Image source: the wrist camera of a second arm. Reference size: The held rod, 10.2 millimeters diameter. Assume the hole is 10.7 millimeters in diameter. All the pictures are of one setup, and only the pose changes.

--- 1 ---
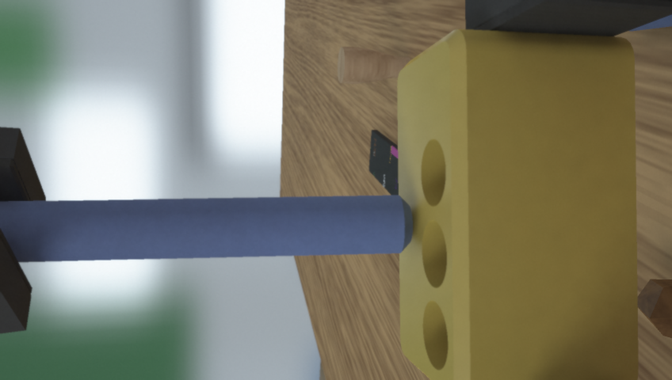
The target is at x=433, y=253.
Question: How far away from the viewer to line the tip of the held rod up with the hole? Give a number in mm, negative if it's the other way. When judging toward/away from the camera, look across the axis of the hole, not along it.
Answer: -9
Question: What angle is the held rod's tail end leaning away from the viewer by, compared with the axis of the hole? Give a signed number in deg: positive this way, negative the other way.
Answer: +7
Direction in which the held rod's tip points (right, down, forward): [1.00, -0.01, 0.08]

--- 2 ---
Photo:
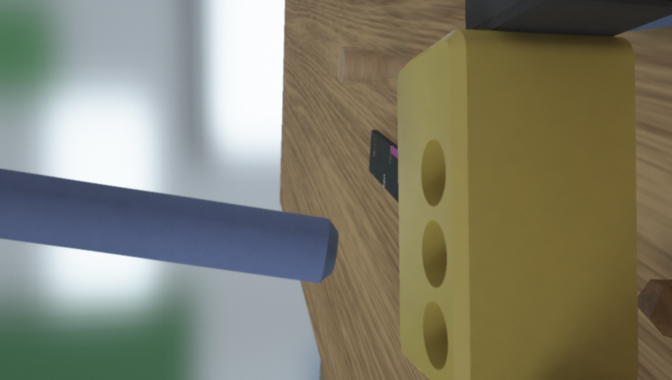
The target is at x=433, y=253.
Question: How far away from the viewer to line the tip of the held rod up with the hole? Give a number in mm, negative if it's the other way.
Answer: -2
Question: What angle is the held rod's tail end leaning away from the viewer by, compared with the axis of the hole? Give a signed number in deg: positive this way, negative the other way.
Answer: +4
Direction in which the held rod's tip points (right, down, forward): [0.98, 0.16, 0.10]

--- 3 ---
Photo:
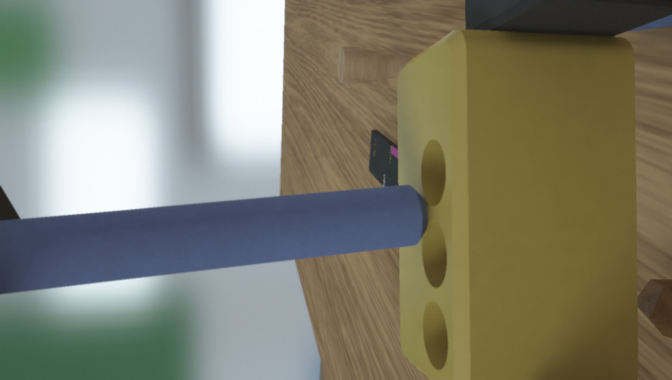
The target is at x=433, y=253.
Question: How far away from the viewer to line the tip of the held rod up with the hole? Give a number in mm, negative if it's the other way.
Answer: -4
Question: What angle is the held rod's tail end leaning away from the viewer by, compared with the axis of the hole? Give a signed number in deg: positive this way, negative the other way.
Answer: -3
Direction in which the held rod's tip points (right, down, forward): [0.96, -0.08, 0.25]
